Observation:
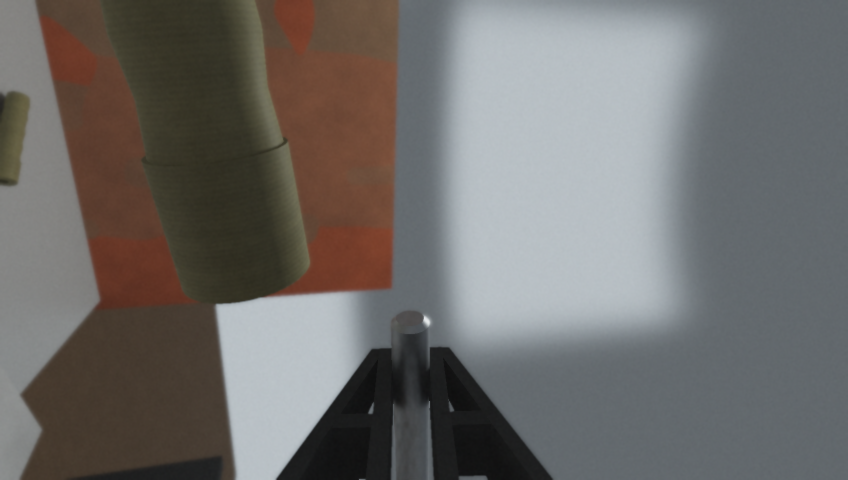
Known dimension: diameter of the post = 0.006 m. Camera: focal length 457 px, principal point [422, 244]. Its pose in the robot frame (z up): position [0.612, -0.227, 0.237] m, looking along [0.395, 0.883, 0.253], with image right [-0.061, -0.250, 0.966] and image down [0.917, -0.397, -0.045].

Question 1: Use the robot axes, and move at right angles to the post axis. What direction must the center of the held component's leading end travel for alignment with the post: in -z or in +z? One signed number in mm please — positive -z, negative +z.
-22.6
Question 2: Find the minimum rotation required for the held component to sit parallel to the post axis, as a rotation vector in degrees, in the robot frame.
[0, 3, 1]
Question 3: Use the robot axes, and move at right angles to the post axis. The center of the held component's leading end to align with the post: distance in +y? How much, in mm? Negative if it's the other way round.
-5.5
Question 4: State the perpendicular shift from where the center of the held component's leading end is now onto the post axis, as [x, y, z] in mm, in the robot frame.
[-1.4, -5.5, 22.6]
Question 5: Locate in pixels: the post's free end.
[410, 317]
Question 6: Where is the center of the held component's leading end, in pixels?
[248, 273]
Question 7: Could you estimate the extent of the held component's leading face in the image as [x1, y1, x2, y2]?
[182, 247, 310, 305]
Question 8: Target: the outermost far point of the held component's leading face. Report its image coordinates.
[255, 249]
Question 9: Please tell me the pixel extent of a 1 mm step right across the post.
6.5
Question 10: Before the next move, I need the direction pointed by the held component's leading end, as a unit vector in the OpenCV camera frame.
[0.06, 0.91, 0.41]
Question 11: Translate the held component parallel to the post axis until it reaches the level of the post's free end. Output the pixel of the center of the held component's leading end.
[257, 319]
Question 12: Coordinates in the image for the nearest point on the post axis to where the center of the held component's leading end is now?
[409, 271]
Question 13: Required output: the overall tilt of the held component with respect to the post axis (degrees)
3.5 deg
